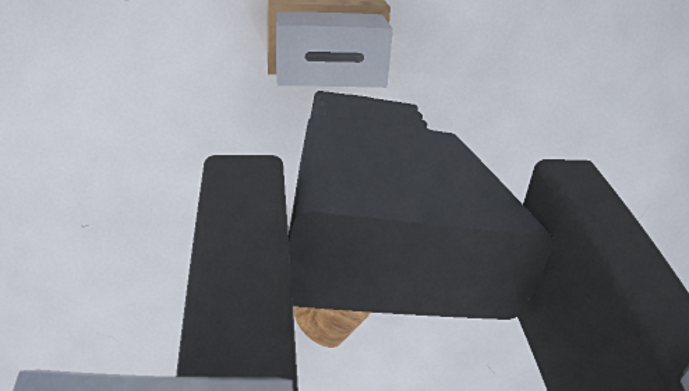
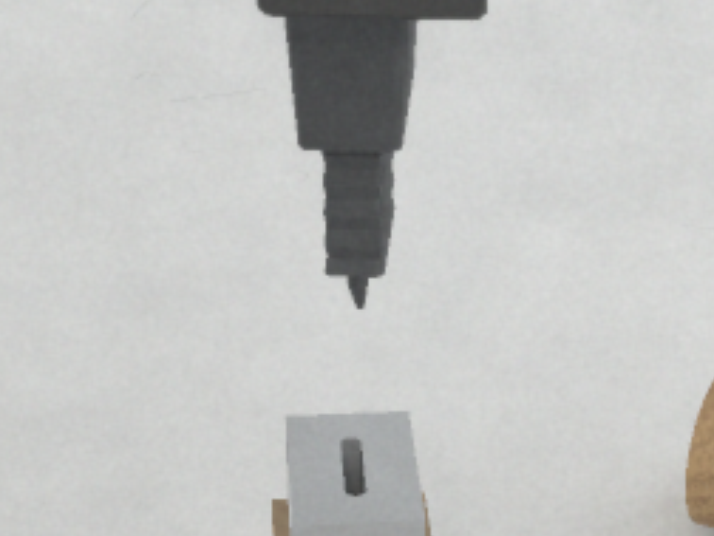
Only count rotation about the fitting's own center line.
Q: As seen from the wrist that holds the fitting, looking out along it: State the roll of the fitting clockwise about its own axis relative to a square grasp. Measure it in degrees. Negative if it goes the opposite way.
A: 7.3
